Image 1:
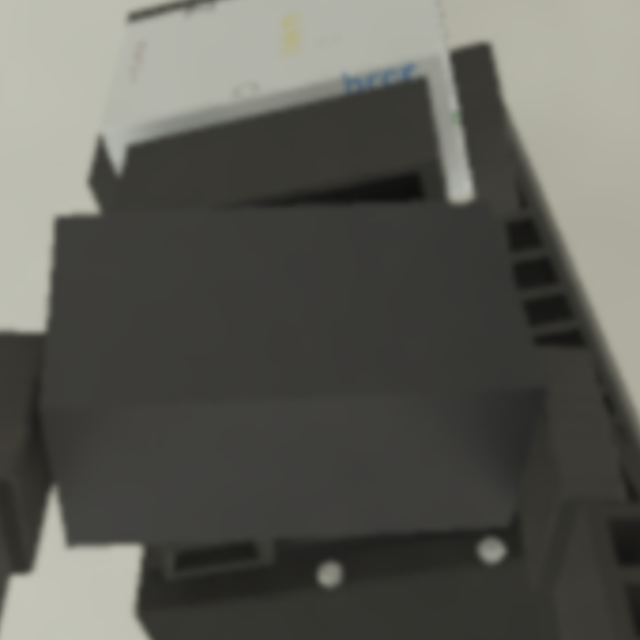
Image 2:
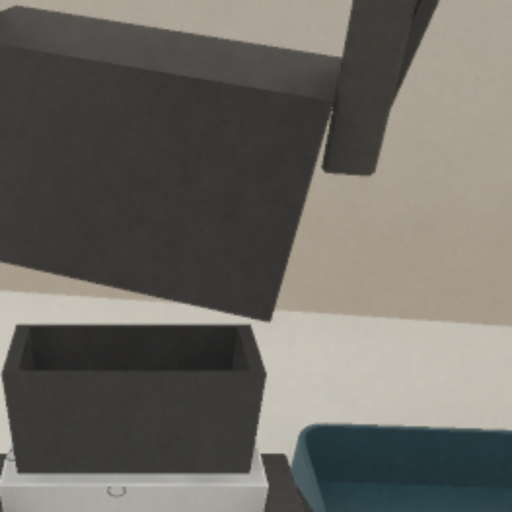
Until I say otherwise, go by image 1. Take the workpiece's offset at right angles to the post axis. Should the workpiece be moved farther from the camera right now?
Yes
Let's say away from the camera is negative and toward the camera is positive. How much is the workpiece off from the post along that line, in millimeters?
+6 mm
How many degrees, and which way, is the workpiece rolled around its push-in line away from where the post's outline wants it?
16° clockwise.
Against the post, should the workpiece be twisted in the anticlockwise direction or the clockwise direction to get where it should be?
anticlockwise
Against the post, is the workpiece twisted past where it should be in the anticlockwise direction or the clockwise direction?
clockwise
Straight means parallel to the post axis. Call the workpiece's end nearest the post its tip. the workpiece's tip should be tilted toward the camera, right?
no
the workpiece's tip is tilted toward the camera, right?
yes
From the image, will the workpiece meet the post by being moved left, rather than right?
No
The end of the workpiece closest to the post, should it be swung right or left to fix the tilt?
It should be swung right.
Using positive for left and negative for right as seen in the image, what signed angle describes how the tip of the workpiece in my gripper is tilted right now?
6°
